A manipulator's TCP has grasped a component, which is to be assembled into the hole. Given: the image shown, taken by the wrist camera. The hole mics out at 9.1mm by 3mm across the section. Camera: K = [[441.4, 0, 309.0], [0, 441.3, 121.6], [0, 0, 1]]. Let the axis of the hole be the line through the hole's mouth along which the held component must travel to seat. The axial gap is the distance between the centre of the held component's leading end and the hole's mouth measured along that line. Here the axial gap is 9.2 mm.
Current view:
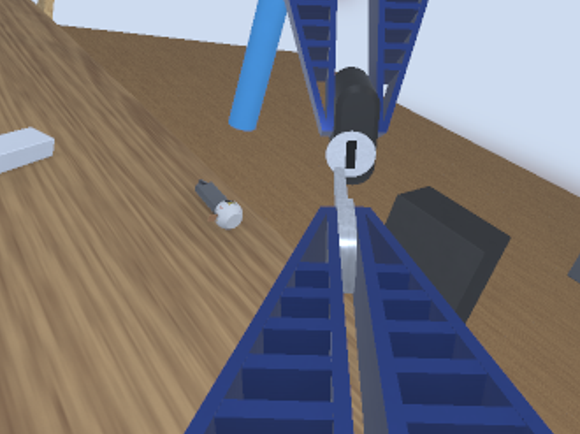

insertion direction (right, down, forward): [0.00, -0.34, 0.94]
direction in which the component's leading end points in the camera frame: [0.02, -0.37, 0.93]
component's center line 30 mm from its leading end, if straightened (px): [347, 239]
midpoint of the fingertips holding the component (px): [343, 238]
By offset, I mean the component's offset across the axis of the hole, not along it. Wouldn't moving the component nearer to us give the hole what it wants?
Yes
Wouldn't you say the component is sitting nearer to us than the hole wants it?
No
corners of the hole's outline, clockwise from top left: [346, 140], [357, 140], [354, 168], [344, 168]
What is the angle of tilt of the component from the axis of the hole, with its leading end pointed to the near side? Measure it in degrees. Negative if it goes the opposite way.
2.0
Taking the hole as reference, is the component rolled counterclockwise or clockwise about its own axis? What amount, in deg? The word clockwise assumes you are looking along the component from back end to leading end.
counterclockwise, 1.4°
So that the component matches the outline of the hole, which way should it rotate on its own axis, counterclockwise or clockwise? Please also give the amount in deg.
clockwise, 1.4°
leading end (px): [338, 176]
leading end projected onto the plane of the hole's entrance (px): [336, 162]
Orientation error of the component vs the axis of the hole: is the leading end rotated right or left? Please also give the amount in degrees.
right, 1.6°
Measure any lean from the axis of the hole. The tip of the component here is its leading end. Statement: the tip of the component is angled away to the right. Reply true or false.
true
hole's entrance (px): [350, 154]
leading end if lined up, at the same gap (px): [353, 167]
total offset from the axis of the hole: 4.9 mm
